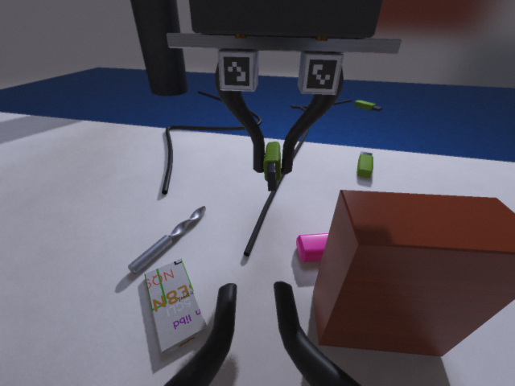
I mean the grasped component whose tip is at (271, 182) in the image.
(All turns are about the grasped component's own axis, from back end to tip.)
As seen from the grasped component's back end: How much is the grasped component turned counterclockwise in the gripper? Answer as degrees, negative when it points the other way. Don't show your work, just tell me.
-7
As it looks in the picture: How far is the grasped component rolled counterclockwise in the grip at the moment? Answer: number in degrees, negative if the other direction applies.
7
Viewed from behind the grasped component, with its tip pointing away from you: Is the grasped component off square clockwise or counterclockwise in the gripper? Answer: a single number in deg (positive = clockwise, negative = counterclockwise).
7
